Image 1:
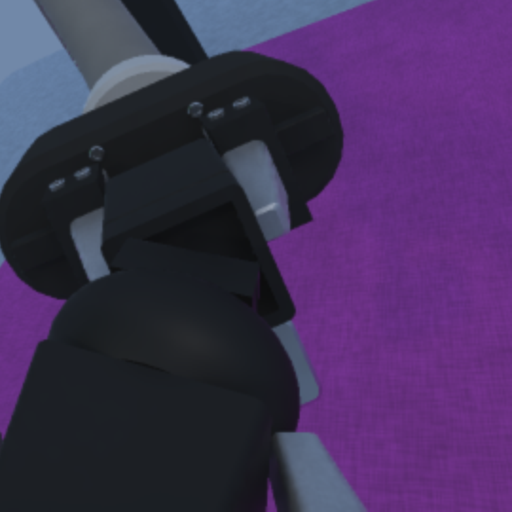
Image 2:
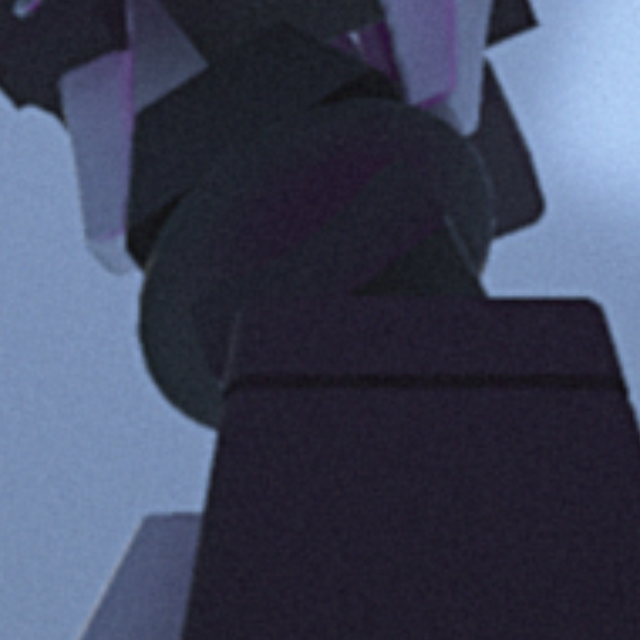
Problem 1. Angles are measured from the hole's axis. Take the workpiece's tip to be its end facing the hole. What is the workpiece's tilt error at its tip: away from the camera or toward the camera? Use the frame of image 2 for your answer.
The tip is off by 2° away from the camera.
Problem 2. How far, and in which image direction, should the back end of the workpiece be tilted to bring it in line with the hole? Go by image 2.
24° to the right
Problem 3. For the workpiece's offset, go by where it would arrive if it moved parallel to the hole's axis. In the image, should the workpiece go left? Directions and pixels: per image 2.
No
